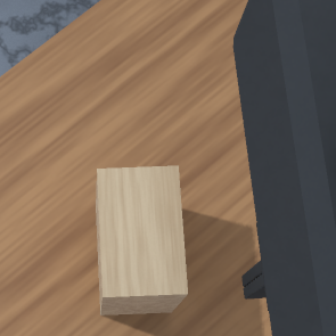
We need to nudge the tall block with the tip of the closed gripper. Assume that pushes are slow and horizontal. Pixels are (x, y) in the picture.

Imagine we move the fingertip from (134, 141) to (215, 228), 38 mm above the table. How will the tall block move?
It slides, and turns clockwise by about 40° (seen from above).
